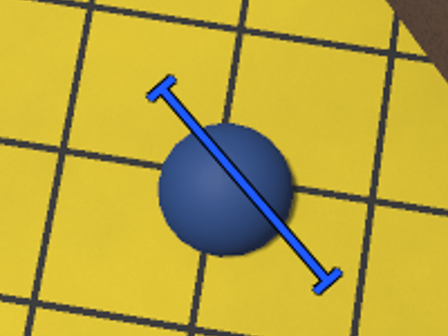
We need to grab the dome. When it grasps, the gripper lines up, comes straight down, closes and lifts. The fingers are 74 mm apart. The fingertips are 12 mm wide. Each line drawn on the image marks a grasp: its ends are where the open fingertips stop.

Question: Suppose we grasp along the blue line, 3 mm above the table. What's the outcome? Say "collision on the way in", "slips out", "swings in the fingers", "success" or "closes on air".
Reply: success
